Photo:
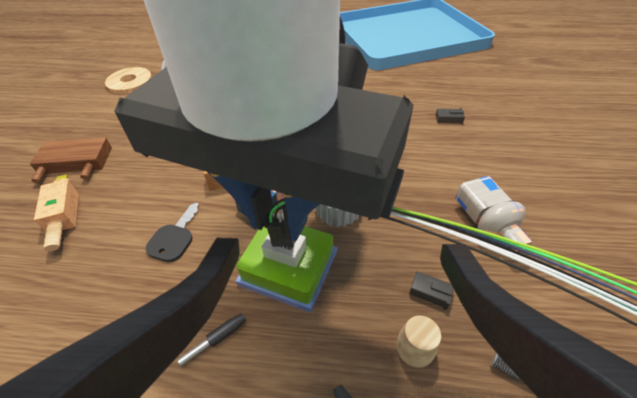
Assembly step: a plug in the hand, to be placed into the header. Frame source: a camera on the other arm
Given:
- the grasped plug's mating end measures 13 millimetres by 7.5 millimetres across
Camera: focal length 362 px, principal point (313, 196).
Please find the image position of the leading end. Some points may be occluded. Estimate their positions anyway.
(283, 241)
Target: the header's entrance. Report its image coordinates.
(283, 241)
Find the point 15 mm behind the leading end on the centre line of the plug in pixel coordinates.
(280, 227)
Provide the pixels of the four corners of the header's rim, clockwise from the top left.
(276, 232), (297, 239), (291, 250), (269, 243)
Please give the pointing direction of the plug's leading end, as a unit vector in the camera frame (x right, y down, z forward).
[0.06, 0.61, 0.79]
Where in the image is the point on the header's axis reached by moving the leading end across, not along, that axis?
(283, 240)
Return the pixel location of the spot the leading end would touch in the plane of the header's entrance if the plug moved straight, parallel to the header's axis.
(283, 241)
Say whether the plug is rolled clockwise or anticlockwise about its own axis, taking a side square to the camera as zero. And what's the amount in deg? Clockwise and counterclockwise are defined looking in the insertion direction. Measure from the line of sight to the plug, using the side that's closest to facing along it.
14° clockwise
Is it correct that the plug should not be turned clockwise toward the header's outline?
No
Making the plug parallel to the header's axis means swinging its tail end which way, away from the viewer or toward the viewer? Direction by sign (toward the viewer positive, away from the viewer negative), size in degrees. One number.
-5
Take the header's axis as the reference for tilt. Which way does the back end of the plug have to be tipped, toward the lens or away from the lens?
Away from the lens
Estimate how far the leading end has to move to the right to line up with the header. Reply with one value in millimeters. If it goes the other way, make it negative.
0.0
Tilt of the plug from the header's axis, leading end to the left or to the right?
Right
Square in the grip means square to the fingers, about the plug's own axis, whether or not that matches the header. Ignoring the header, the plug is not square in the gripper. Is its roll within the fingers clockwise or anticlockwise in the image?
Anticlockwise
